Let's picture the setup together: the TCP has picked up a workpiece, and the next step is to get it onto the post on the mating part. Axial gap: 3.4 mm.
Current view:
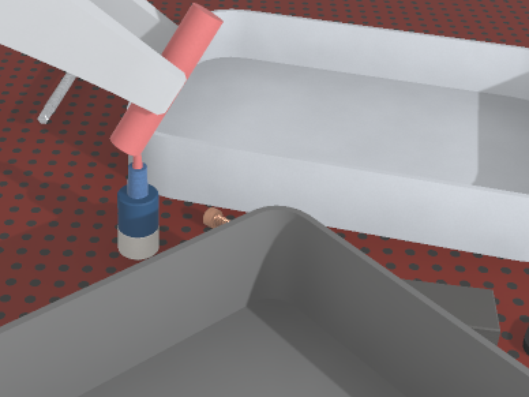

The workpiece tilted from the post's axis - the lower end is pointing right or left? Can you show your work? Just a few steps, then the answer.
Lower end at (124, 146)
50 mm back along its center line: (196, 31)
If it were straight, that would be at (121, 20)
The difference has a component of 75.7 px right
At about 2.91 px/mm, that's 75.7 / 2.91 = 26.0 mm
Its upper end leans asin(26.0 / 50) = 31° that way, so its lower end points left
So: left
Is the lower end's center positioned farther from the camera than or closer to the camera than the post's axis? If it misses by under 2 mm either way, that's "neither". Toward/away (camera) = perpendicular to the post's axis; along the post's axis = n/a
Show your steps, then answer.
Lower end at (124, 146), post at (137, 148)
Gap along the axis ≈ 3.4 mm
Pushed straight on, it lands at (124, 154)
Its miss has a component of 6.1 px closer to the camera
Scale that way ≈ 1.46 px/mm
Offset = 6.1 / 1.46 = 4.2 mm
So: closer
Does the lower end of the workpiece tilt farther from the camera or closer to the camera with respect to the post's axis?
closer
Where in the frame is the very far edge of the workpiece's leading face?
(123, 140)
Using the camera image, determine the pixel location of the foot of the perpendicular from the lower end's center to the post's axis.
(137, 140)
